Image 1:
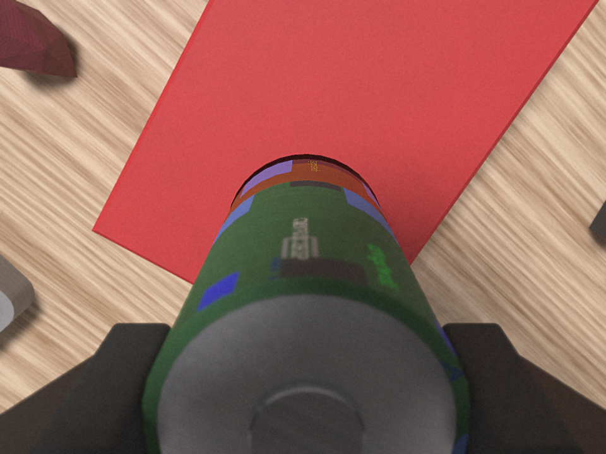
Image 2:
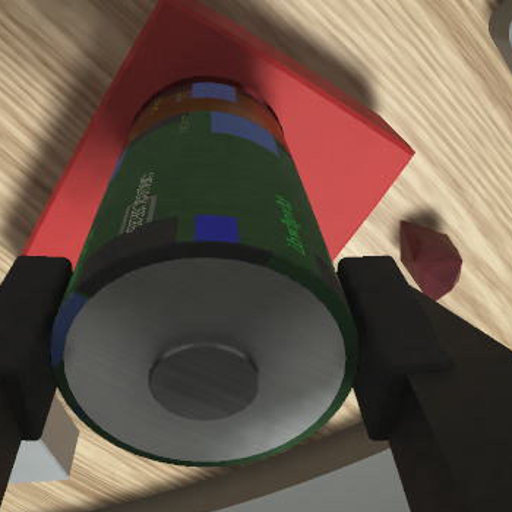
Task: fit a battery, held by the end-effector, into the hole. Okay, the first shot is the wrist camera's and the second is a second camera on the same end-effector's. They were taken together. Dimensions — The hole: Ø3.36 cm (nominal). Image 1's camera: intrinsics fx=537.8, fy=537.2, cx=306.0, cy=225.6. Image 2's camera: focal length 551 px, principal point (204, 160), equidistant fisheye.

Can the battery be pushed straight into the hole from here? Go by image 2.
Yes. It's lined up and straight, so slide it straight in.
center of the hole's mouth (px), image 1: (305, 231)
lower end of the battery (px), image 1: (305, 237)
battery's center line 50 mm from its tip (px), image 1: (306, 370)
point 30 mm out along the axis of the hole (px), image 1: (305, 288)
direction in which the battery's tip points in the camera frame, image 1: [0.00, -0.30, 0.95]
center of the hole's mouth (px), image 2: (206, 154)
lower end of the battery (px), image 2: (205, 161)
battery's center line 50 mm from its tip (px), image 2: (204, 314)
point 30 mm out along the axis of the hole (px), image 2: (205, 221)
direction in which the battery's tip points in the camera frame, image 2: [0.00, -0.37, 0.93]
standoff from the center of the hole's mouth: 4.1 mm
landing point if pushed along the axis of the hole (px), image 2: (206, 154)
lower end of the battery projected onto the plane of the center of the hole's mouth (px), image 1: (305, 231)
